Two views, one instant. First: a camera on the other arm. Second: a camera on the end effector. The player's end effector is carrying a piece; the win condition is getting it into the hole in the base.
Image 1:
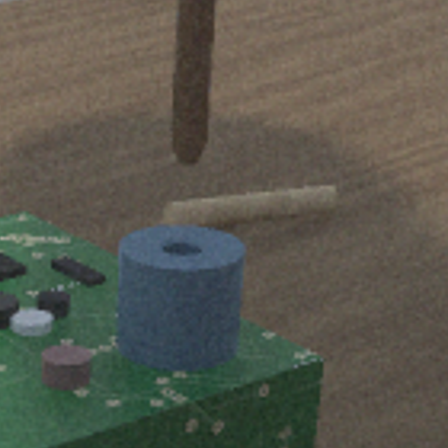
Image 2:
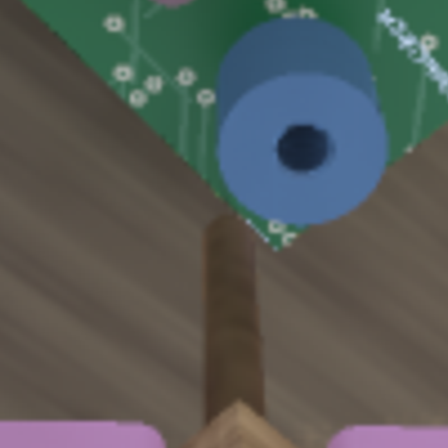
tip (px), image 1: (187, 162)
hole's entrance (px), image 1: (182, 246)
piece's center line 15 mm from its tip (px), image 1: (194, 41)
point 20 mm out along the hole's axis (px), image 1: (190, 99)
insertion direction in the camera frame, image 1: [0.00, 0.88, 0.48]
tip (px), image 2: (227, 223)
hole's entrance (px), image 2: (303, 151)
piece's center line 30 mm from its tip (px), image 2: (235, 426)
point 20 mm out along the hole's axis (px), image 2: (317, 254)
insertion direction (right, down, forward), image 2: [-0.08, -0.49, 0.87]
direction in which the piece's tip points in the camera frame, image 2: [-0.08, -0.49, 0.87]
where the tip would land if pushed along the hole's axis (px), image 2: (224, 153)
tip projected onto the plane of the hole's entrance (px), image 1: (181, 268)
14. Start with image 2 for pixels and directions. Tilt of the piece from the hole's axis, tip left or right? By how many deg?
0°
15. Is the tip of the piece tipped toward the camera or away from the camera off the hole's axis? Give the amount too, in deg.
0°
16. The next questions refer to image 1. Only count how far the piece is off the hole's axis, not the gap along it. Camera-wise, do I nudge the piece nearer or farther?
farther
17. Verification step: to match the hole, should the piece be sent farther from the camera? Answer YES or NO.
YES
